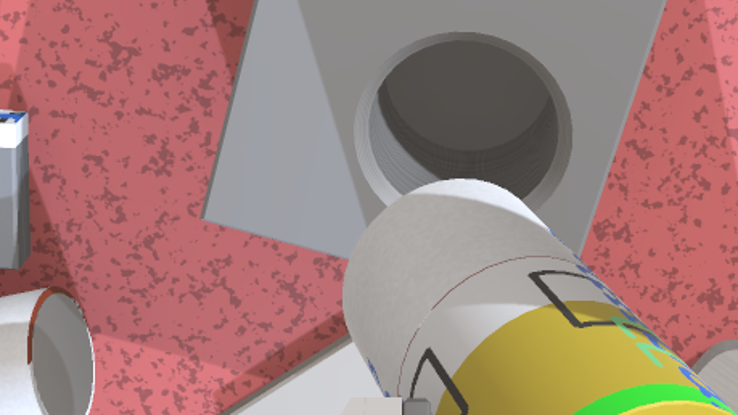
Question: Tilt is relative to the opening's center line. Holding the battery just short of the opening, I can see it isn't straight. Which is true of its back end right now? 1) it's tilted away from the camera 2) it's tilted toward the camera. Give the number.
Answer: 2
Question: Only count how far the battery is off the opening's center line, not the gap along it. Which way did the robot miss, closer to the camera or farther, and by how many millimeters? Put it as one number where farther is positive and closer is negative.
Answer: +3 mm
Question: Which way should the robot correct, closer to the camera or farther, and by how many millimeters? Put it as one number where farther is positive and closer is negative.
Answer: -3 mm
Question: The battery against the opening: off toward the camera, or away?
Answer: away
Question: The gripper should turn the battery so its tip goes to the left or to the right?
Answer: So the tip goes to the right.
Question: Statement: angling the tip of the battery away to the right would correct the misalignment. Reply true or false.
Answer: true
